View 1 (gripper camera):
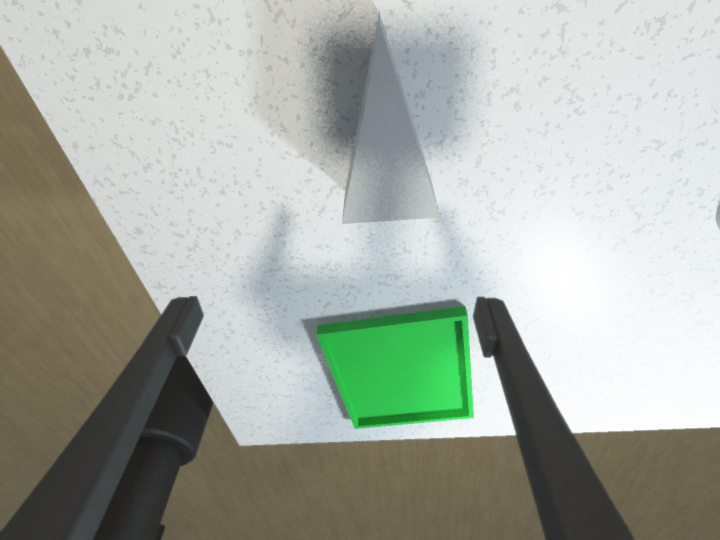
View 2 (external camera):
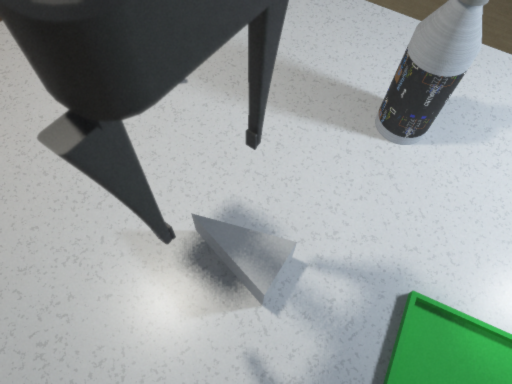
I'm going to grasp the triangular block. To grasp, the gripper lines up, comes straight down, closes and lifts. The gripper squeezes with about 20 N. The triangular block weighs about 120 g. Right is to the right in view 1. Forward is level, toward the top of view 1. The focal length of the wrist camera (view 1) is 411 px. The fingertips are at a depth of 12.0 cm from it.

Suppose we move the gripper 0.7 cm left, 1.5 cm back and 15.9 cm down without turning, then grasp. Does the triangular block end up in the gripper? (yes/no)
no

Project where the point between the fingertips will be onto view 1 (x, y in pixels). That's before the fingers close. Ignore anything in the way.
[343, 141]

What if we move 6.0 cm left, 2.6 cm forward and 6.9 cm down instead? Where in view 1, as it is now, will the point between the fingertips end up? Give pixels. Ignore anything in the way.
[190, 129]

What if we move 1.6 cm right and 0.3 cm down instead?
[392, 299]

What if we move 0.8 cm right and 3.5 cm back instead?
[364, 378]

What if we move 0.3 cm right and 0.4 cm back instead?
[347, 316]

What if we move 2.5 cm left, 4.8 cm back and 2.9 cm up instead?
[256, 477]
